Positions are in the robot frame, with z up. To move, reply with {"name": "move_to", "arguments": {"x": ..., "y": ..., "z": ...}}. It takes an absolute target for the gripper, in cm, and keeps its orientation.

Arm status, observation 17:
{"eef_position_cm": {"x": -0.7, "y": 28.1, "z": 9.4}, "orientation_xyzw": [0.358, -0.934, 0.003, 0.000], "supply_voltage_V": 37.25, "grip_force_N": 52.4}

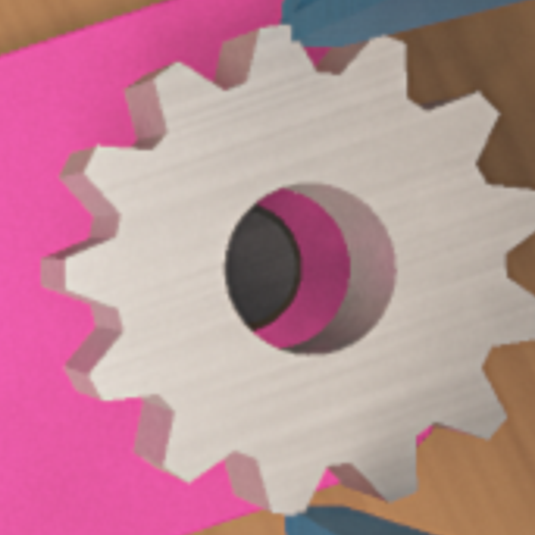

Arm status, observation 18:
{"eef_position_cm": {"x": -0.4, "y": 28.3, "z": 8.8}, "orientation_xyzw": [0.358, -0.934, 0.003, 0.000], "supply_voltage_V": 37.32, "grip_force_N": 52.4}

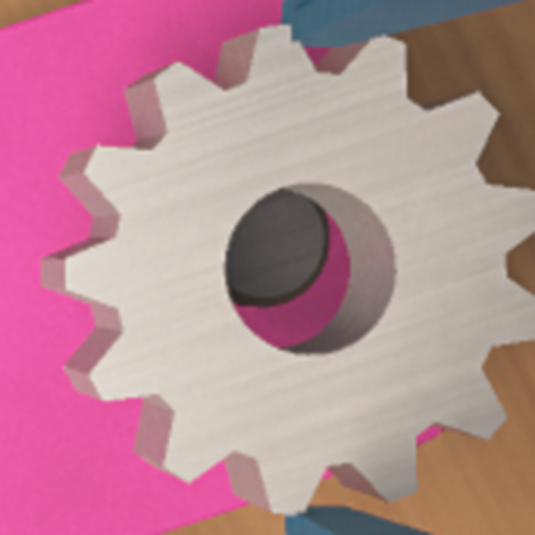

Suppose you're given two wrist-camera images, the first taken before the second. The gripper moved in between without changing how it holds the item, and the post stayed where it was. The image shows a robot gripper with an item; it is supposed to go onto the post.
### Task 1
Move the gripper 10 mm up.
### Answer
{"name": "move_to", "arguments": {"x": -0.4, "y": 28.3, "z": 9.8}}
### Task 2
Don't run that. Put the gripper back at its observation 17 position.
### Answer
{"name": "move_to", "arguments": {"x": -0.7, "y": 28.1, "z": 9.4}}
